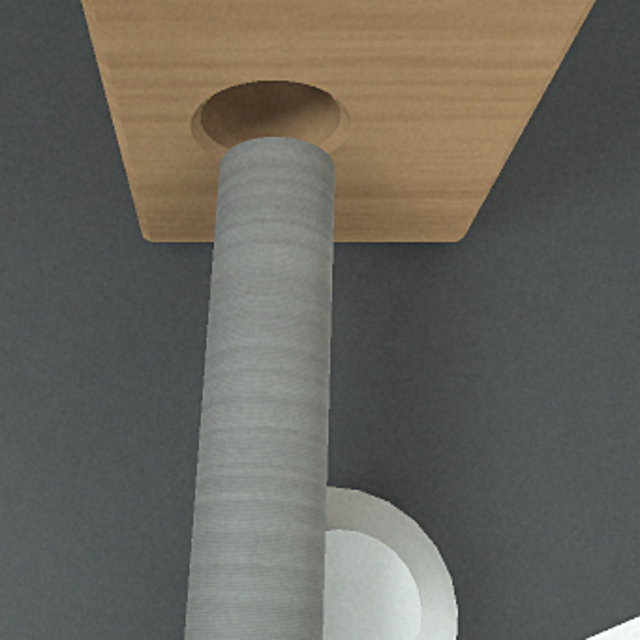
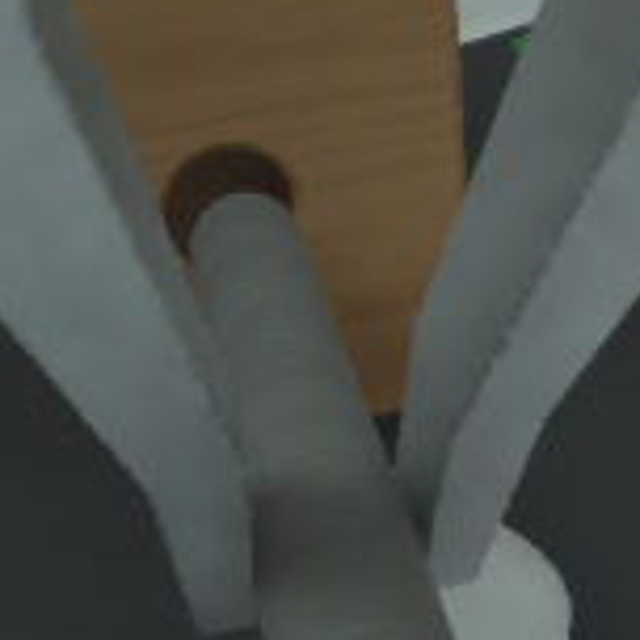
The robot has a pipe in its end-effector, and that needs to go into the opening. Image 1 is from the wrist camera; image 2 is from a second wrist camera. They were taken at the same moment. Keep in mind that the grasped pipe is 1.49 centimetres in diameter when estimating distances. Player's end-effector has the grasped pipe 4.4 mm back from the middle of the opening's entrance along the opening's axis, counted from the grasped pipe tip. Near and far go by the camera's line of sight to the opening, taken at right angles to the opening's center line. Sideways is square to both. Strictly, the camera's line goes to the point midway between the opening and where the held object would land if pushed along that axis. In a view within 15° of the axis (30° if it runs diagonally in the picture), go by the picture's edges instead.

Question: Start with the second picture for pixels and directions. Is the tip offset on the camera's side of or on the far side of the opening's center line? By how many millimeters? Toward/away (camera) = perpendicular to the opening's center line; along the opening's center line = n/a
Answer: far side, 2.9 mm
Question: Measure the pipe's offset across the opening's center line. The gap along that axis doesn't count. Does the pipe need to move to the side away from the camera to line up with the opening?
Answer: No
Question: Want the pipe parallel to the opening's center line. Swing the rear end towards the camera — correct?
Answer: no
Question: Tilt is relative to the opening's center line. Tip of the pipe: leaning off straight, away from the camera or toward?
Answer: Away
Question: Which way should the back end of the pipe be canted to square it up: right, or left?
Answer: It should be canted right.
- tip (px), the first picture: [277, 169]
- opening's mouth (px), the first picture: [270, 128]
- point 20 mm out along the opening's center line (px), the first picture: [271, 273]
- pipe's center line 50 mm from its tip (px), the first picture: [257, 564]
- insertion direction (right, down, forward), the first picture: [0.01, -0.96, 0.29]
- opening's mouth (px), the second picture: [231, 216]
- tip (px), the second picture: [245, 247]
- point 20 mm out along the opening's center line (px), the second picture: [255, 274]
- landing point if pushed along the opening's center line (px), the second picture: [240, 235]
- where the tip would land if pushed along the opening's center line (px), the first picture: [276, 139]
